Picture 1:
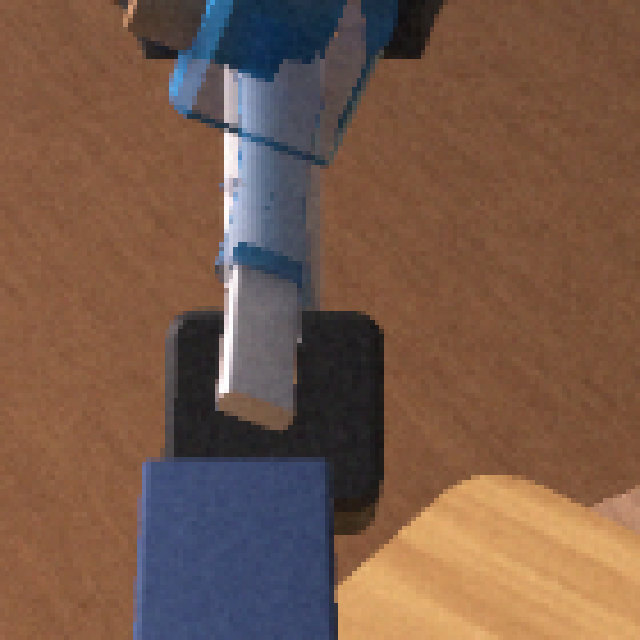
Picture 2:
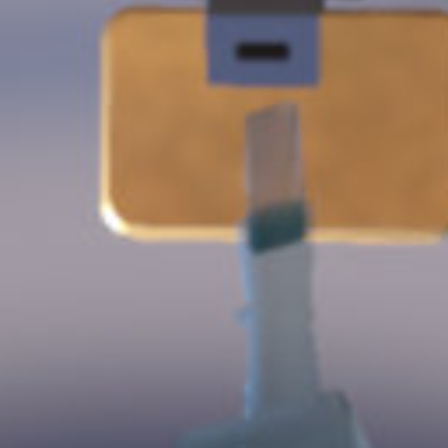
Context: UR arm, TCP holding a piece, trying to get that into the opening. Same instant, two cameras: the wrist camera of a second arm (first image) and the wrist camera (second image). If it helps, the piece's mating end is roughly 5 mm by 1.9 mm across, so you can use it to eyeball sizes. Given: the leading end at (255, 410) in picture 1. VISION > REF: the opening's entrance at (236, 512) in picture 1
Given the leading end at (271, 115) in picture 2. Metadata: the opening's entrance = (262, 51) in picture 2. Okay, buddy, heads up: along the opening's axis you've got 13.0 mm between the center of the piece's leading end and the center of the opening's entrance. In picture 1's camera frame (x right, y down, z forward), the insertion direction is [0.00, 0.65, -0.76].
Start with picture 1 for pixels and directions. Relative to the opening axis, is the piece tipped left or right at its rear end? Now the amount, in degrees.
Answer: Right, 3°
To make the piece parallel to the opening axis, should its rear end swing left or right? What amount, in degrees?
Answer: Left, 3°
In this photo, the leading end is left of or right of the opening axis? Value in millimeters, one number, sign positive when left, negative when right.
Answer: -1.1
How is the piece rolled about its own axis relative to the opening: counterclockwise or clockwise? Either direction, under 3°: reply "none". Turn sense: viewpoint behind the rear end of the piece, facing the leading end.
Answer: Counterclockwise
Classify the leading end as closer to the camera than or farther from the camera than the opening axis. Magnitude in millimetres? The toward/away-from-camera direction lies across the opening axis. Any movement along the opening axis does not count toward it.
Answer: Farther, 1.9 mm
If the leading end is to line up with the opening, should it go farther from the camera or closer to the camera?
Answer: Closer
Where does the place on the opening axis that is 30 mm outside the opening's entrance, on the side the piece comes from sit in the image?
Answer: (238, 244)
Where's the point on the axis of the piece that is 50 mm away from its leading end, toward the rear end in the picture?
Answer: (282, 53)
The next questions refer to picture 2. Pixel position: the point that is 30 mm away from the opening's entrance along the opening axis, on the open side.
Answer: (254, 250)
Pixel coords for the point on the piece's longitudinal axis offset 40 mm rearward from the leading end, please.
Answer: (284, 418)
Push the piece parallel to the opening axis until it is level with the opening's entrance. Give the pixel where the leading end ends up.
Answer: (274, 35)
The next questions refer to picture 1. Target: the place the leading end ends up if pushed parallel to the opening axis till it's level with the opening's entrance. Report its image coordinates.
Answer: (255, 537)
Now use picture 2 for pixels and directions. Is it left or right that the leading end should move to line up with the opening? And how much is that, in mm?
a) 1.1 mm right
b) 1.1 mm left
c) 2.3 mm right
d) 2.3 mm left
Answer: b
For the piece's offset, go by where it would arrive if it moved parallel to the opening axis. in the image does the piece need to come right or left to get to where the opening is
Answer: left
